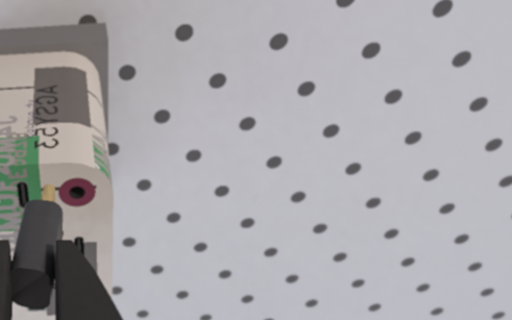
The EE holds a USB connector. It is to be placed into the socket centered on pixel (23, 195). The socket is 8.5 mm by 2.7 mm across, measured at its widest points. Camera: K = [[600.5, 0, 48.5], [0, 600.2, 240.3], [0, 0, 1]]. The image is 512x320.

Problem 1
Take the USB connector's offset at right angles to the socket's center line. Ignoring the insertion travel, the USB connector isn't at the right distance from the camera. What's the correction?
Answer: Move it farther from the camera.

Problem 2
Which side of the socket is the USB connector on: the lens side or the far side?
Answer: the lens side

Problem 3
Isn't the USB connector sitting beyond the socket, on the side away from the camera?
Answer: No

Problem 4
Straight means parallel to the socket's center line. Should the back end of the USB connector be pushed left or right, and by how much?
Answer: Right, 8.5°

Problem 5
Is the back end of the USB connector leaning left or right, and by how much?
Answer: Left, 8.5°

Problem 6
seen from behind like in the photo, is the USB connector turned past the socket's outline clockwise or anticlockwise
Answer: clockwise

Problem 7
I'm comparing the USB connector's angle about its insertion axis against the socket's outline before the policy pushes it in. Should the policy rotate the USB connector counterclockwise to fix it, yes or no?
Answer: Yes.

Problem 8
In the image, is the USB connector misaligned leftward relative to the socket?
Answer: No

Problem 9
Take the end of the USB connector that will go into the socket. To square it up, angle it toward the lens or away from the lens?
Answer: Away from the lens
